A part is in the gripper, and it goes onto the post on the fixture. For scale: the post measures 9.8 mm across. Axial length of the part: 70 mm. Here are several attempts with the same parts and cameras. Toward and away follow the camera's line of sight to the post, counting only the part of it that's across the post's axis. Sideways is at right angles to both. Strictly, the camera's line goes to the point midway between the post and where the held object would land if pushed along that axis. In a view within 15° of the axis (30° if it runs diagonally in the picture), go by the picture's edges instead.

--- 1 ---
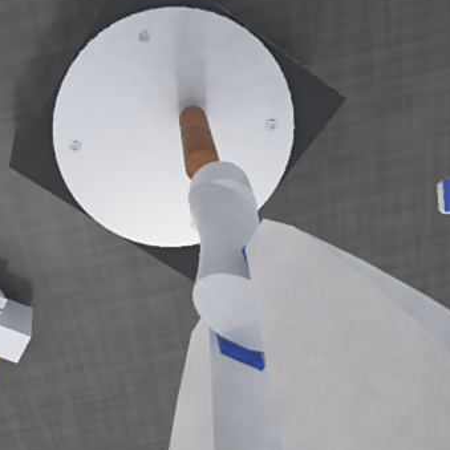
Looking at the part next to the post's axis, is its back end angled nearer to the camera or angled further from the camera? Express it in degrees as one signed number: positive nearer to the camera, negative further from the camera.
2
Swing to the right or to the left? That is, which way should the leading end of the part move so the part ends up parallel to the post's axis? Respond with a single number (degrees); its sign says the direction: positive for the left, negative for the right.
1
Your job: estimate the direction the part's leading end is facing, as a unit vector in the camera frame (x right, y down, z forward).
[0.08, -0.41, 0.91]

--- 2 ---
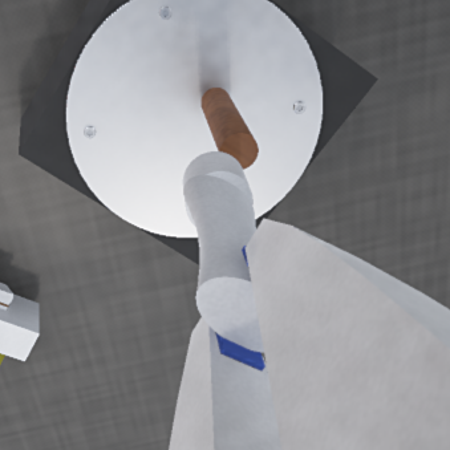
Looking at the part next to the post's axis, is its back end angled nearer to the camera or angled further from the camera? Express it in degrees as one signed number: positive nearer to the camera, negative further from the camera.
1
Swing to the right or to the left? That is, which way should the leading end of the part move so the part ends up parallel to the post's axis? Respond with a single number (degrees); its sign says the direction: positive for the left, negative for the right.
1
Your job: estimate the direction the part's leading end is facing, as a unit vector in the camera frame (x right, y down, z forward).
[0.05, -0.44, 0.90]

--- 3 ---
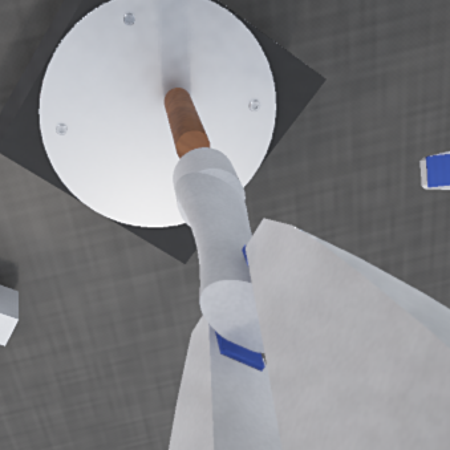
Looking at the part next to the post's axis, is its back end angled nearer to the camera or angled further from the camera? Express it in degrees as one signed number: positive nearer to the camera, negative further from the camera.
0
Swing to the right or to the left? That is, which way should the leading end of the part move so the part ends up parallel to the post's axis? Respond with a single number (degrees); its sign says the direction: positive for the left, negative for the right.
0
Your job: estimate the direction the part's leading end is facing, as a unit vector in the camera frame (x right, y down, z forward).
[0.00, -0.46, 0.89]

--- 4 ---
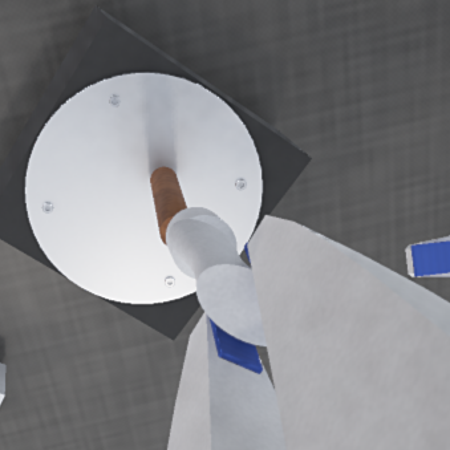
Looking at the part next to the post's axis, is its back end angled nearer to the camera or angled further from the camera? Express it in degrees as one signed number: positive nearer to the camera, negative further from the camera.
9
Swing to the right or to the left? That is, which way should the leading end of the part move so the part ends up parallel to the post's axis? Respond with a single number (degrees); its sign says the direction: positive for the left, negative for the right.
-3
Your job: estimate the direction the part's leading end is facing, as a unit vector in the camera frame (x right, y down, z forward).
[-0.01, -0.23, 0.97]

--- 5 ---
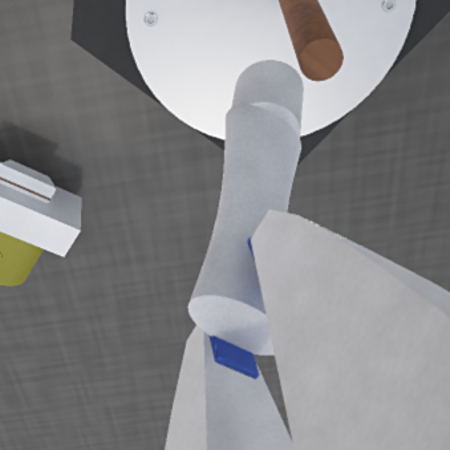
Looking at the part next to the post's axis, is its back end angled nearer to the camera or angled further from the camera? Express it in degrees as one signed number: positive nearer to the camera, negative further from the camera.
-8
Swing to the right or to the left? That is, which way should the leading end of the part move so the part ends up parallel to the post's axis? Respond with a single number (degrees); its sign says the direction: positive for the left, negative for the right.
11
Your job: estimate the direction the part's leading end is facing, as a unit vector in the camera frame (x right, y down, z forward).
[0.21, -0.73, 0.65]

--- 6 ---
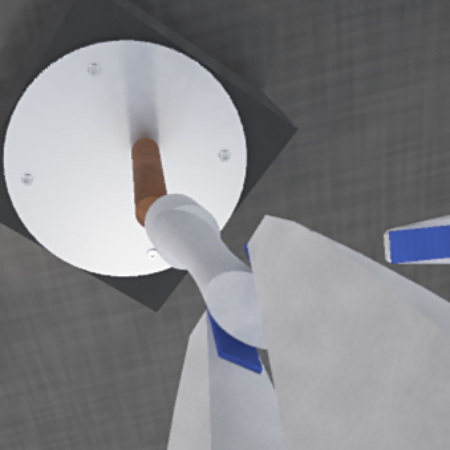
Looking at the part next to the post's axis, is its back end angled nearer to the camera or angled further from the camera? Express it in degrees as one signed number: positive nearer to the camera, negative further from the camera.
9
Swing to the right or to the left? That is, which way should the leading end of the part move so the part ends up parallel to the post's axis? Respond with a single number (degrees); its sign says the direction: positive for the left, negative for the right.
-8
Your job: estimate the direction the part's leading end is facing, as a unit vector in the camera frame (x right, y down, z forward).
[-0.11, -0.29, 0.95]

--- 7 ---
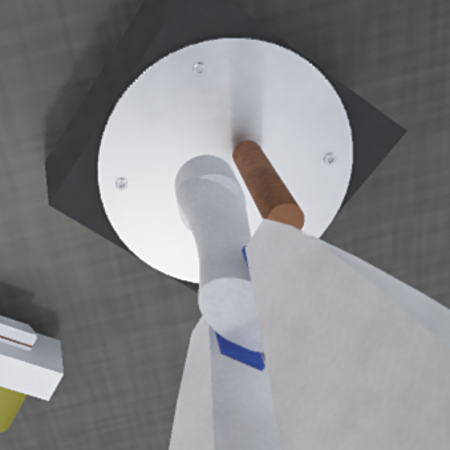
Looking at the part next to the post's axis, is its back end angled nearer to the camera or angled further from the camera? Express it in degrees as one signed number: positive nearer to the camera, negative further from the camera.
2
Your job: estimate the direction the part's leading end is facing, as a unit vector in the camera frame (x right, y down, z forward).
[0.01, -0.43, 0.90]

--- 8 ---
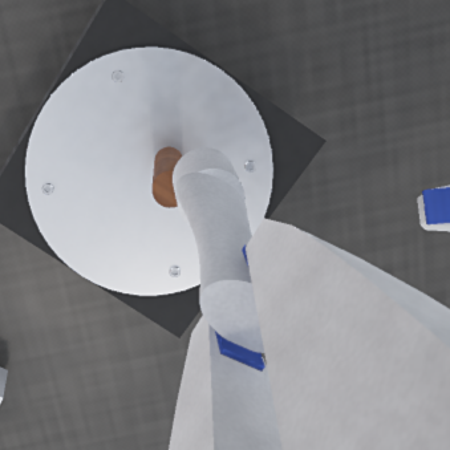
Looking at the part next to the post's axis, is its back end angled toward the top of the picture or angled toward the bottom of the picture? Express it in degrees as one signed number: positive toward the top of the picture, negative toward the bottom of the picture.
-10
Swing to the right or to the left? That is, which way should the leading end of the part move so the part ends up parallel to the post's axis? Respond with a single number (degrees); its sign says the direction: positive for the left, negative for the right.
-3
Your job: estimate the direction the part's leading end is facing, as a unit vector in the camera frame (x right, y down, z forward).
[0.00, -0.46, 0.89]
